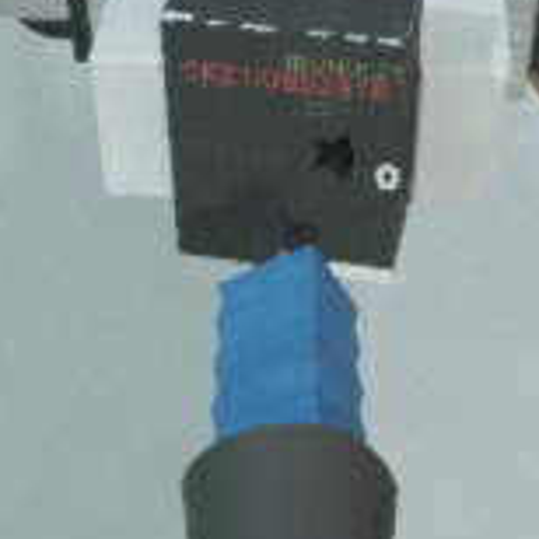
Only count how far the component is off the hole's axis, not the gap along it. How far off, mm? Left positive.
3 mm

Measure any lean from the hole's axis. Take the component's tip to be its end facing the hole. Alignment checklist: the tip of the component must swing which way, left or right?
right

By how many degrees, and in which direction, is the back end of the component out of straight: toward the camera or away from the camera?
3°, toward the camera

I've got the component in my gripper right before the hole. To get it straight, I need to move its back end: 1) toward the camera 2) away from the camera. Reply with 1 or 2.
2

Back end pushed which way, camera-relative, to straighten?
Away from the camera.

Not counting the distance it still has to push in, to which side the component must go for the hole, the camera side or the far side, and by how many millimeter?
To the far side, 2 mm.

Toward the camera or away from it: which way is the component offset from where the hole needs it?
Toward

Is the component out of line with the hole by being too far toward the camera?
Yes

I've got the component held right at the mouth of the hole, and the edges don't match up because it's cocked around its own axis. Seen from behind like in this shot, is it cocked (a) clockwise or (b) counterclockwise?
b

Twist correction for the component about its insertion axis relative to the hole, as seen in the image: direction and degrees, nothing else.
clockwise 28°
